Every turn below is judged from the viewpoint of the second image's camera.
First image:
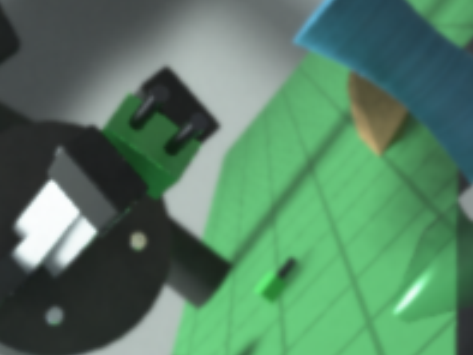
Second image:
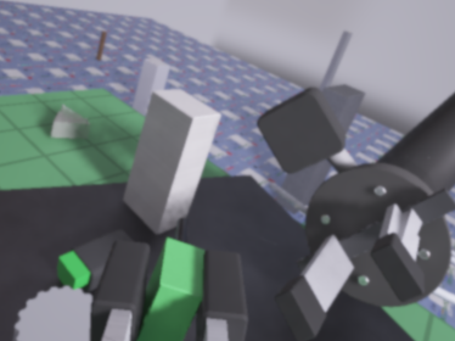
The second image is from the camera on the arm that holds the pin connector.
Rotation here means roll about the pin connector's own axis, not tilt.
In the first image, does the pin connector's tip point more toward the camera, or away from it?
Toward
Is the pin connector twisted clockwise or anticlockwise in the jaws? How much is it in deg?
Clockwise, 14°
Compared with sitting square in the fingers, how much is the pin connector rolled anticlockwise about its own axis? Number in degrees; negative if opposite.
-14
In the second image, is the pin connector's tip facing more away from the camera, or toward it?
Away
